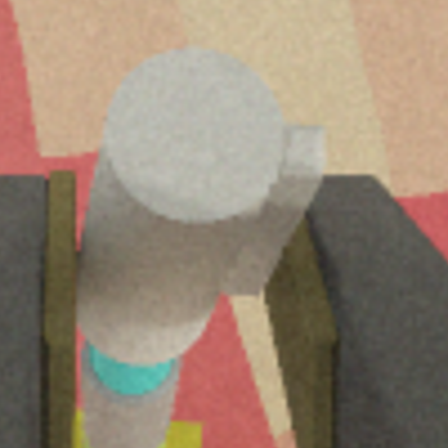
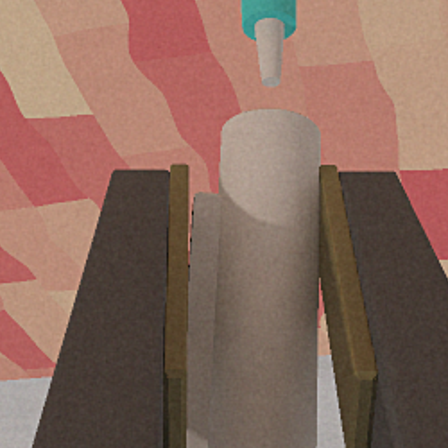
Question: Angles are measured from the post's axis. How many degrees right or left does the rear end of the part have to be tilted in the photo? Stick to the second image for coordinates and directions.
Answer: 3° right.
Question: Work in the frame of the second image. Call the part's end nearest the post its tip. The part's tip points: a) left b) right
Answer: b
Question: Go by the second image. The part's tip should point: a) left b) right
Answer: a
